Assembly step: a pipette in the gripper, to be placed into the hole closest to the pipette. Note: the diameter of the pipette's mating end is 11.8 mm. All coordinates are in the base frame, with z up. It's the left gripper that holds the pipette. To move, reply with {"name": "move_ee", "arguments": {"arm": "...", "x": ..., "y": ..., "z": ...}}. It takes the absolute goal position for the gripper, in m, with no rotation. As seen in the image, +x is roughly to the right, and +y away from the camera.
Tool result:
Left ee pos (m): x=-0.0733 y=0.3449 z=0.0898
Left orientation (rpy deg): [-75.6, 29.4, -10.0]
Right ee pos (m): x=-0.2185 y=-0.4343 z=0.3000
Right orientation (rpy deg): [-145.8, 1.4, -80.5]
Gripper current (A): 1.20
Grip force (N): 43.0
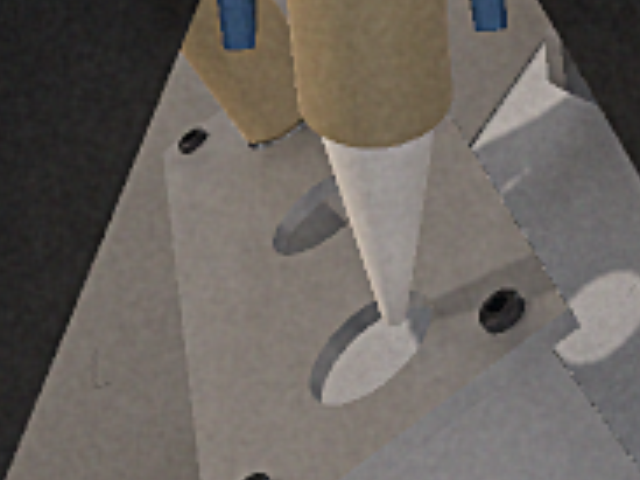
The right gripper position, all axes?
x=-0.2185 y=-0.4343 z=0.3000

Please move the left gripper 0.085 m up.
{"name": "move_ee", "arguments": {"arm": "left", "x": -0.0733, "y": 0.3449, "z": 0.1748}}
